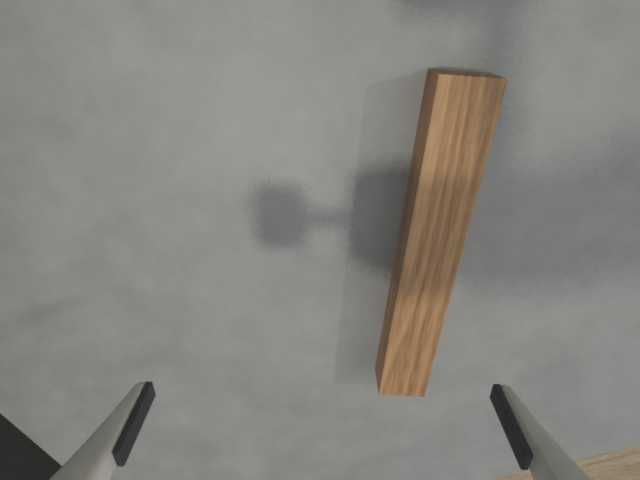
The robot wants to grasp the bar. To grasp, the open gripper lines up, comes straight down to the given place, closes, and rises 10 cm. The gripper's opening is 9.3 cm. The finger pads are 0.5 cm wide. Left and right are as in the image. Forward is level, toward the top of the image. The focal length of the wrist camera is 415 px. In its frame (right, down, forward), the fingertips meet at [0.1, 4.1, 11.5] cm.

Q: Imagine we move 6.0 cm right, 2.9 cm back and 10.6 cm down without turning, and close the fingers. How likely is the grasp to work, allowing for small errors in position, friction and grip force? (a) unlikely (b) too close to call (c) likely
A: a
